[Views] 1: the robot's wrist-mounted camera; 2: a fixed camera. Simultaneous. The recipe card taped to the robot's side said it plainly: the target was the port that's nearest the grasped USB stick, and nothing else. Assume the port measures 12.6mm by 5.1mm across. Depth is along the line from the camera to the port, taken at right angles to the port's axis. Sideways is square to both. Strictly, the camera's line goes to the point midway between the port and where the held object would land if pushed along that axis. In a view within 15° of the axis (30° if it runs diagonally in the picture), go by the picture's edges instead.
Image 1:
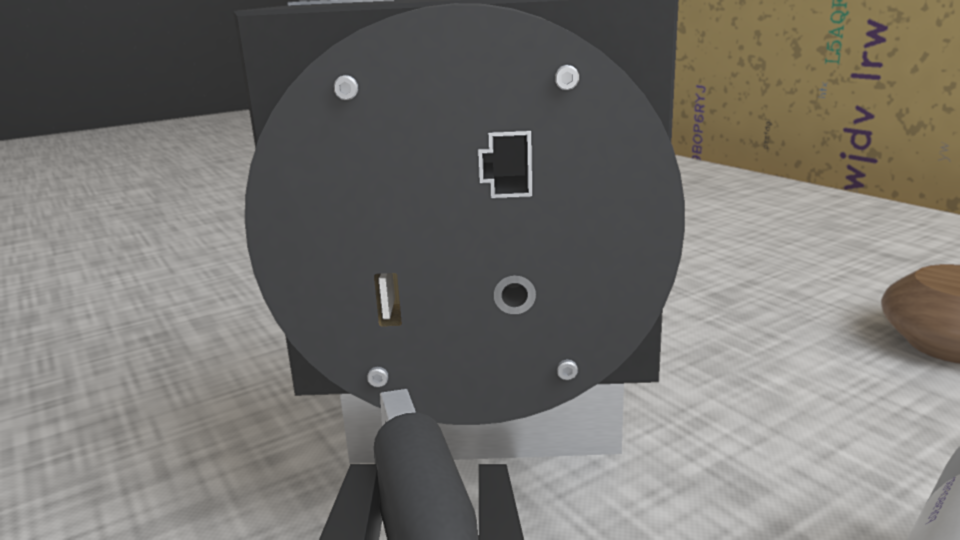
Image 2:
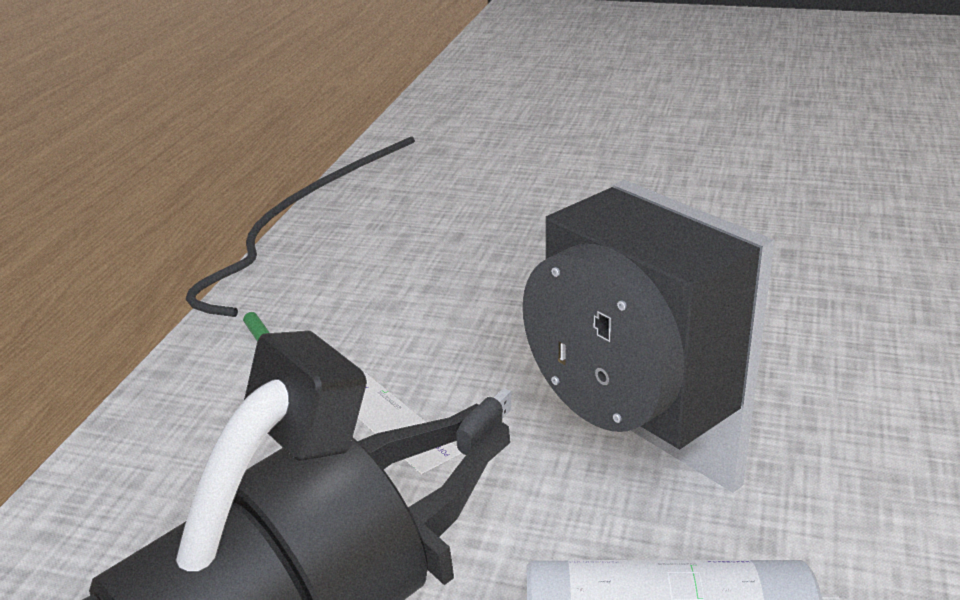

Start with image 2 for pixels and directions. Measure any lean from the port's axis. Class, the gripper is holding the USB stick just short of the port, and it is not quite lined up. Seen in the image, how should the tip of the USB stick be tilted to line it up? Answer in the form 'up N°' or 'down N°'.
down 12°
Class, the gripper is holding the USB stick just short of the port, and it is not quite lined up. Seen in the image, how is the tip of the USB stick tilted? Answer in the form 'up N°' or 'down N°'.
up 12°
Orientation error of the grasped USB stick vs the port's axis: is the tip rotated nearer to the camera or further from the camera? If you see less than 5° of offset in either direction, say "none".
Further
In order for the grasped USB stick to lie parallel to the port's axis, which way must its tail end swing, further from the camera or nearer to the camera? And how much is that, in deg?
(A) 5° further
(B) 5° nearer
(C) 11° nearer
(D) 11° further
D
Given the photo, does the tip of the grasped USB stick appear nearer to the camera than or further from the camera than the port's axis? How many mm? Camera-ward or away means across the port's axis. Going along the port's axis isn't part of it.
2 mm nearer
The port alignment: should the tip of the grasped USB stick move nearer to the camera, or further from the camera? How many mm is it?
2 mm further
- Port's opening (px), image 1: [387, 300]
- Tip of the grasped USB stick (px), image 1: [395, 421]
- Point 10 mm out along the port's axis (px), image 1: [382, 319]
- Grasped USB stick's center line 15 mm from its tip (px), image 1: [412, 476]
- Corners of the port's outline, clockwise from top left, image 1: [373, 273], [397, 272], [402, 325], [379, 326]
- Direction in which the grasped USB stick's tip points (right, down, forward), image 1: [-0.27, -0.35, 0.90]
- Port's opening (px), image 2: [561, 353]
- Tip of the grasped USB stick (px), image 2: [507, 399]
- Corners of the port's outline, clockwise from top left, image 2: [558, 340], [565, 344], [565, 365], [558, 361]
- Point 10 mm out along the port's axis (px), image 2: [547, 361]
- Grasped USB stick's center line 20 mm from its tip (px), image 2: [484, 421]
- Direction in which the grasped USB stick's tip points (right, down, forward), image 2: [0.55, -0.46, 0.70]
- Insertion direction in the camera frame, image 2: [0.76, -0.36, 0.54]
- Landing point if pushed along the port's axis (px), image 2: [570, 364]
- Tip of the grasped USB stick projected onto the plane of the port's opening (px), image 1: [416, 313]
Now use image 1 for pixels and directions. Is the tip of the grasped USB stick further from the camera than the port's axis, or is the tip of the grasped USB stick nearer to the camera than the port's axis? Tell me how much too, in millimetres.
2 mm further
